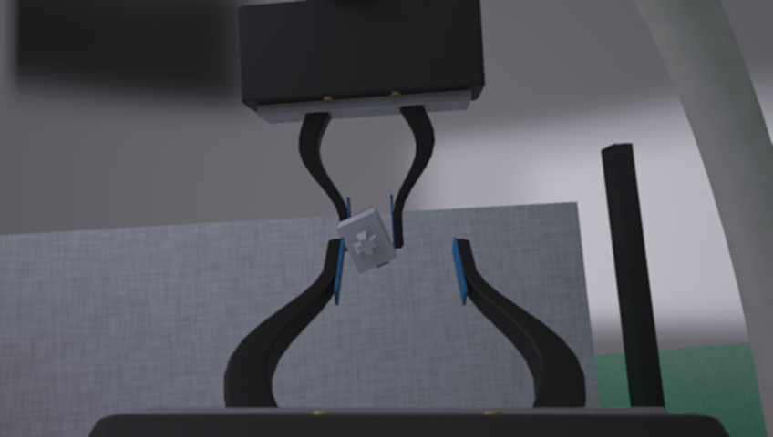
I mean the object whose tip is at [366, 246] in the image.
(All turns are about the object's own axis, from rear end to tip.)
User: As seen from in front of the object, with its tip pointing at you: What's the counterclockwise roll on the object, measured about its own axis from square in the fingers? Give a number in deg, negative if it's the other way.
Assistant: +21
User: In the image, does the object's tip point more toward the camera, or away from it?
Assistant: toward
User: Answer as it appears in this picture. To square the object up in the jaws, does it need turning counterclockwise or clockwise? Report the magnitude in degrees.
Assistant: clockwise, 21 degrees
